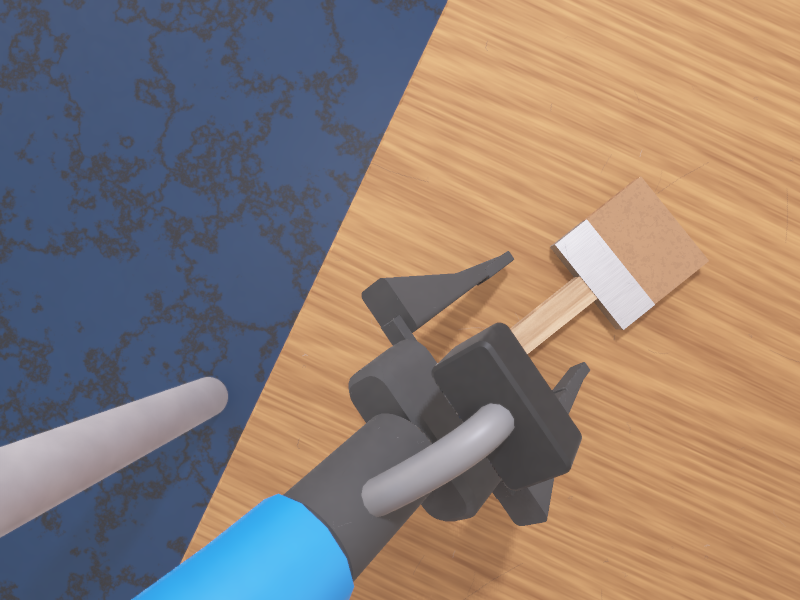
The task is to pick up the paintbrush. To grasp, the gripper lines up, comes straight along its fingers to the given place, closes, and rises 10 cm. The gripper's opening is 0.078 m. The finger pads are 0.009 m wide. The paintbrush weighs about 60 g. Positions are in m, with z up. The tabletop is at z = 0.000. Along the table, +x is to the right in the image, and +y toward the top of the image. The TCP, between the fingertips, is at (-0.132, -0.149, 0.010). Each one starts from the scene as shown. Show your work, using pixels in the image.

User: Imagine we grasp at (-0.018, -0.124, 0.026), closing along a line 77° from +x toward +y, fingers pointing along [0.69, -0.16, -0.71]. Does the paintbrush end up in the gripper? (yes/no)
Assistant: Open fingertips: (720, 335) and (748, 212)
Their height above the table: 0.026 m
Way in: clear.
Between the pads: nothing. They close 0.015 m to the side of it.
Answer: no

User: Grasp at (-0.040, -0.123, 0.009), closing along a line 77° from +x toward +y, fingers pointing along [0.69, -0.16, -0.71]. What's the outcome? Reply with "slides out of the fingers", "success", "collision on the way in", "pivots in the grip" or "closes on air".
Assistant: Open fingertips: (671, 333) and (697, 215)
Their height above the table: 0.009 m
Way in: clear.
The fingers overlap it by 0.009 m from their tips.
They meet a corner or a slope.
That's too steep for friction to hold.
Answer: slides out of the fingers

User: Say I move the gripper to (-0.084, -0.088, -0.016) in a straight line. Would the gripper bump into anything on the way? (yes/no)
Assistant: Path of the gripper's tip: (542, 313) to (603, 225)
Height above the table: 0.010 m to -0.016 m
After 0.021 m, a finger hits the table at (512, 237).
Answer: yes

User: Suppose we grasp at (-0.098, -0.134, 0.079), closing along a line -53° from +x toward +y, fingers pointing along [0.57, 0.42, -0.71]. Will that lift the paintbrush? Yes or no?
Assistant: Open fingertips: (596, 225) and (686, 346)
Their height above the table: 0.079 m
Way in: clear.
Between the pads: nothing. They close 0.090 m to the side of it.
Answer: No

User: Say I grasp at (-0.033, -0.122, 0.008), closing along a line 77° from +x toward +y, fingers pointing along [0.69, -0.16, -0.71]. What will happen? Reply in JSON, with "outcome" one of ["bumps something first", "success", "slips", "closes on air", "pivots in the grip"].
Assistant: Open fingertips: (682, 331) and (708, 213)
Their height above the table: 0.008 m
Way in: clear.
The fingers overlap it by 0.010 m from their tips.
They meet a corner or a slope.
That's too steep for friction to hold.
Answer: {"outcome": "slips"}

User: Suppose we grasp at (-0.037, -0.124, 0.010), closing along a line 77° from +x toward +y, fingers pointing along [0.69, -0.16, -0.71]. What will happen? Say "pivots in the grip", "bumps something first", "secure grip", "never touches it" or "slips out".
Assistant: Open fingertips: (676, 335) and (703, 217)
Their height above the table: 0.010 m
Way in: clear.
The fingers overlap it by 0.007 m from their tips.
They meet a corner or a slope.
That's too steep for friction to hold.
Answer: slips out
